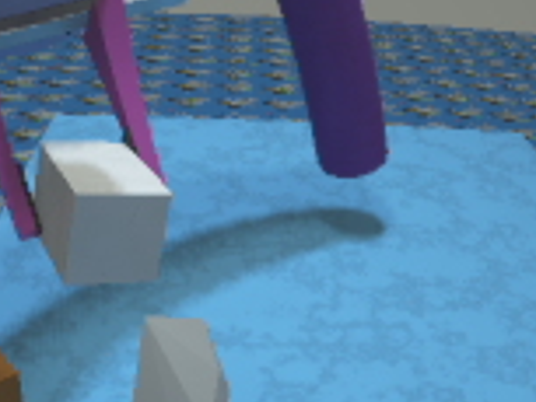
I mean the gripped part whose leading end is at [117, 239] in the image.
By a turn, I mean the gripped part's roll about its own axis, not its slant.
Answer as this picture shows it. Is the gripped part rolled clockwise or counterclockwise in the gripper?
Clockwise

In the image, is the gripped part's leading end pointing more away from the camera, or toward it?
Toward
